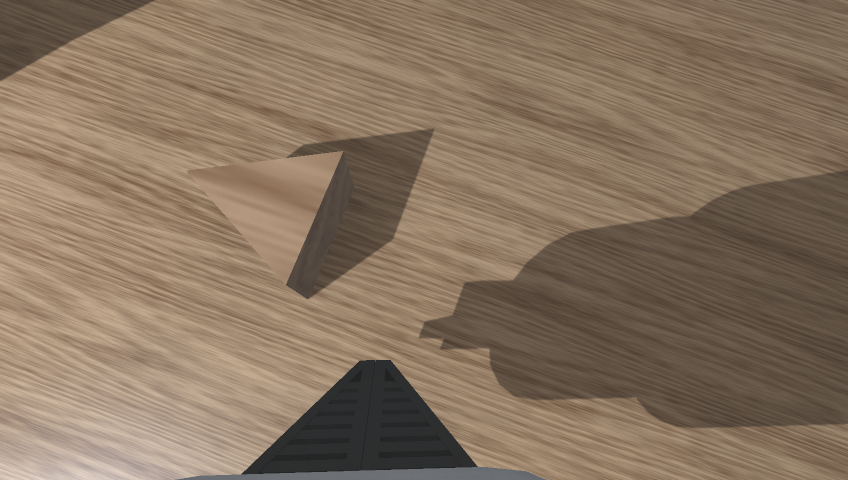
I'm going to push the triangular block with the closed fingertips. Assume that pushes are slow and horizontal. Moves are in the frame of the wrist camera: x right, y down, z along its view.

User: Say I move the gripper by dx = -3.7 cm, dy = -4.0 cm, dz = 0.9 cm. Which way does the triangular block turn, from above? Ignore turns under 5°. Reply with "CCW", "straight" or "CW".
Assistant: CW
